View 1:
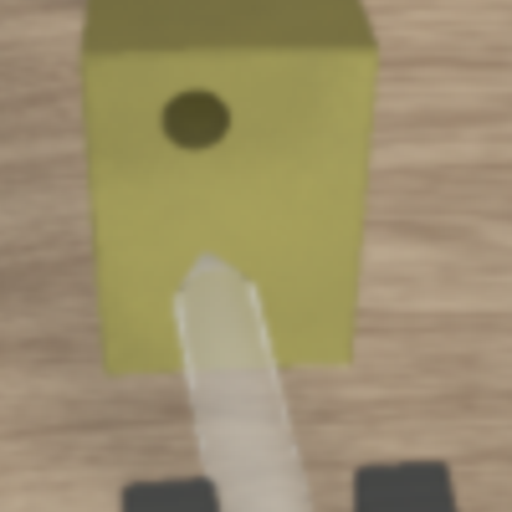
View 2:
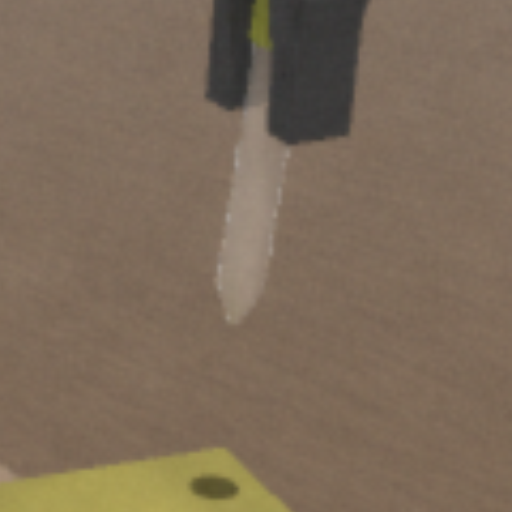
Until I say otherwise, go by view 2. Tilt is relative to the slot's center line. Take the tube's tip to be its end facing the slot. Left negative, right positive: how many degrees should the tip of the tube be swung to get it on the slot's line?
3°
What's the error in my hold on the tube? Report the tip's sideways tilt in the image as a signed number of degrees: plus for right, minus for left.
-3°
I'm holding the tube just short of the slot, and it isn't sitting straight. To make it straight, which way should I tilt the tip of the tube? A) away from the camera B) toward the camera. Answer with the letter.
B
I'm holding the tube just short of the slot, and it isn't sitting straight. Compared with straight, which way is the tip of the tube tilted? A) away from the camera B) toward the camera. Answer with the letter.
A
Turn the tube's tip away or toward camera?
toward
